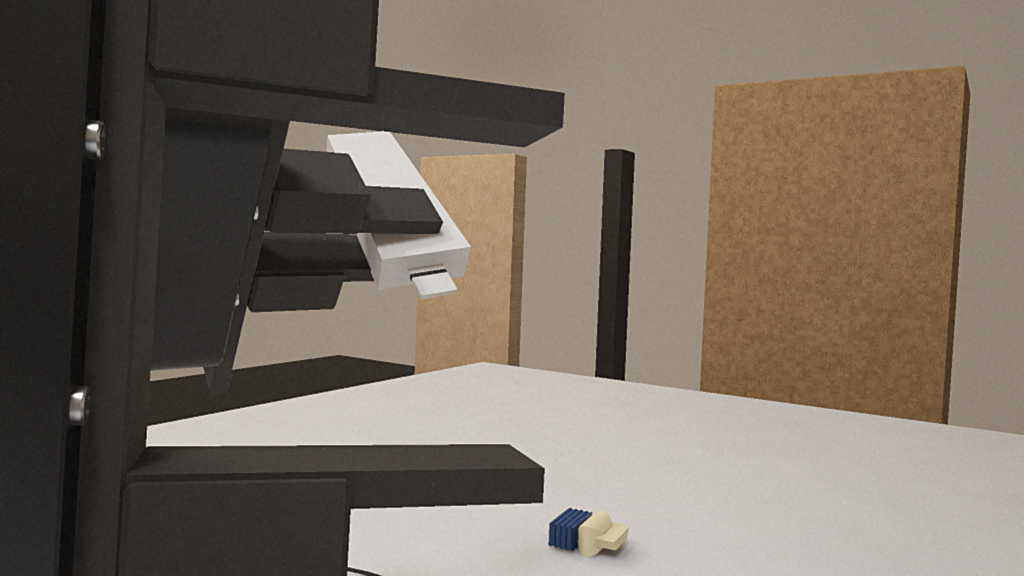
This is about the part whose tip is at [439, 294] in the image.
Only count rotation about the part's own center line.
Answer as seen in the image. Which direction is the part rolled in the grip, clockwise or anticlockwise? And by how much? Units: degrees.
10.2 degrees anticlockwise

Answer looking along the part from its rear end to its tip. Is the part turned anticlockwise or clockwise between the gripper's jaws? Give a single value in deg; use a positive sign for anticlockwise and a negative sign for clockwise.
-10.2

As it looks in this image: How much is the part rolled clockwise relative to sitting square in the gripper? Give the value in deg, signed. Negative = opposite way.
-10.2

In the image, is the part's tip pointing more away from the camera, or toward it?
toward
